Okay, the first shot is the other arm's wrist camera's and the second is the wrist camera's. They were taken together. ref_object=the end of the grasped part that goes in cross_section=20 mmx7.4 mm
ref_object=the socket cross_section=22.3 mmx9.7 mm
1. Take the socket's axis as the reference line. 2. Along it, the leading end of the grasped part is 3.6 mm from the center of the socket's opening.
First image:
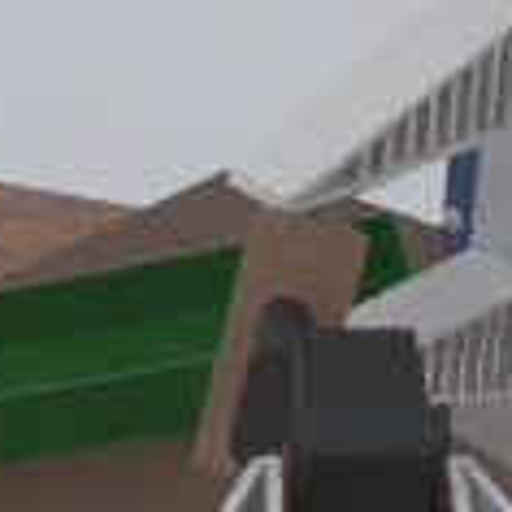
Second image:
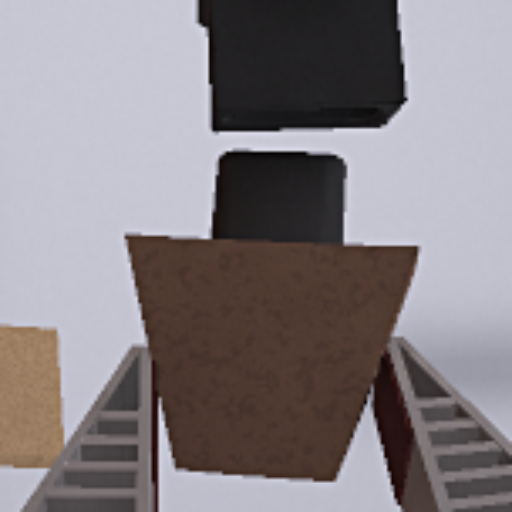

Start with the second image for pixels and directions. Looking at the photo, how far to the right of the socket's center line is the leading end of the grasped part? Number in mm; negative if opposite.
-3.9
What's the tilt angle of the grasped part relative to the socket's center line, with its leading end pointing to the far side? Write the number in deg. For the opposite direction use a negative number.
7
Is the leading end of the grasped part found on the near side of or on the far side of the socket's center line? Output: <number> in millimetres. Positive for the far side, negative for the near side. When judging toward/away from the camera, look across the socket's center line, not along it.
10.1
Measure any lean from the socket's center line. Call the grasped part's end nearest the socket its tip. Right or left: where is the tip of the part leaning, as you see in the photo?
right
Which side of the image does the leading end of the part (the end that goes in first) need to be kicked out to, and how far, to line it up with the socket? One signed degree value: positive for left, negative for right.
7°
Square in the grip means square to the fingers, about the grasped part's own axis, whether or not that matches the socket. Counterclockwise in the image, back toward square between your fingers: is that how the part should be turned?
No
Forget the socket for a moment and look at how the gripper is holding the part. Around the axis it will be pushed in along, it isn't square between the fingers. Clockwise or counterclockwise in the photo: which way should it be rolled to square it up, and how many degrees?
clockwise, 11 degrees
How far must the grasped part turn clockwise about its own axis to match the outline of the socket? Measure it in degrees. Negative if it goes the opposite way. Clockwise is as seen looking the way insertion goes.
12
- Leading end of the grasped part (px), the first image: [265, 411]
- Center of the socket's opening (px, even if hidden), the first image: [349, 413]
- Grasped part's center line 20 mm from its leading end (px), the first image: [278, 343]
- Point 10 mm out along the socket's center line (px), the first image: [344, 368]
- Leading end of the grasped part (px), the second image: [282, 158]
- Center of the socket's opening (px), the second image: [305, 119]
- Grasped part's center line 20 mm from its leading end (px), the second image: [272, 286]
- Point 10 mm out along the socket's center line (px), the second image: [310, 186]
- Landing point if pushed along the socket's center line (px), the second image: [280, 136]
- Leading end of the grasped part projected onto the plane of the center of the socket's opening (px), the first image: [265, 428]
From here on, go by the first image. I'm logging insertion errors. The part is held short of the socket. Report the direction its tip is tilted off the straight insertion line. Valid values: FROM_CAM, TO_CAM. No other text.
TO_CAM
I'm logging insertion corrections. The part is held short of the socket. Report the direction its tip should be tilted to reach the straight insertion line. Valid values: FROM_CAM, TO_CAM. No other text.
FROM_CAM
